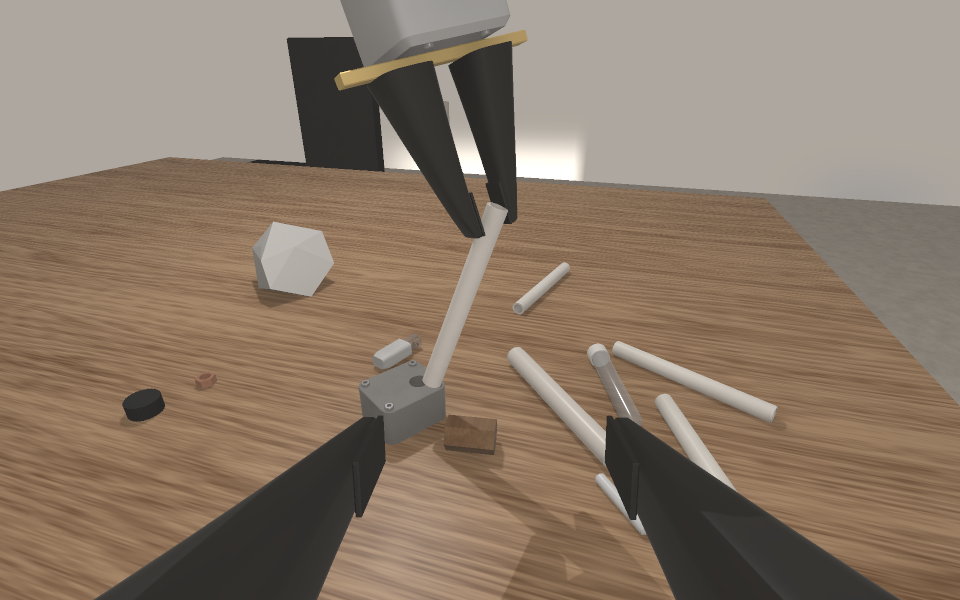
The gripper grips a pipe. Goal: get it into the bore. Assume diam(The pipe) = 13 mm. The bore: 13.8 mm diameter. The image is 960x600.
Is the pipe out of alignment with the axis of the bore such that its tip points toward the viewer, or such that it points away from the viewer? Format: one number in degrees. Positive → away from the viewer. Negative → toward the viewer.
0

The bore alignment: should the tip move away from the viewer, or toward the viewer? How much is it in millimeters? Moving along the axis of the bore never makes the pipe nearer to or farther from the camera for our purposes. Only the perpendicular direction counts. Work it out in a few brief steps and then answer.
Tip at (431, 381), bore at (418, 381)
Gap along the axis ≈ 9.8 mm
Pushed straight in, it lands at (432, 393)
Its miss has a component of 13.2 px toward the viewer
Scale that way ≈ 0.86 px/mm
Offset = 13.2 / 0.86 = 15.3 mm
Answer: Away, 15.3 mm

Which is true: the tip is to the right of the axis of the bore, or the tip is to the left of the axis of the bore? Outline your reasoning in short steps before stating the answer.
Tip at (431, 381), bore at (418, 381)
Gap along the axis ≈ 9.8 mm
Pushed straight in, it lands at (432, 393)
Its miss has a component of 12.8 px to the right
Scale that way ≈ 1.43 px/mm
Offset = 12.8 / 1.43 = 9.0 mm
Answer: Right

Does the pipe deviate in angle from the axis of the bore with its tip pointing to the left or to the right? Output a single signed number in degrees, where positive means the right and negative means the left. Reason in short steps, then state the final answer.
Tip at (431, 381)
50 mm back along its center line: (455, 319)
If it were straight, that would be at (428, 317)
The difference has a component of 26.6 px to the right
At about 1.57 px/mm, that's 26.6 / 1.57 = 16.9 mm
Its top leans asin(16.9 / 50) = 20° that way, so its tip points to the left
Answer: -20

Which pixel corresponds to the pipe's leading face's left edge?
(422, 379)

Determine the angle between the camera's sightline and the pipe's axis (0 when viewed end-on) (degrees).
57°

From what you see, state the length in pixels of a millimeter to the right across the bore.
1.4

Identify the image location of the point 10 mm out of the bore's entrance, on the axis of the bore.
(417, 369)

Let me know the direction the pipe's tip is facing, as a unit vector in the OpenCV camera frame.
[-0.34, 0.86, 0.38]

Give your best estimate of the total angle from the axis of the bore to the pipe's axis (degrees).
20°
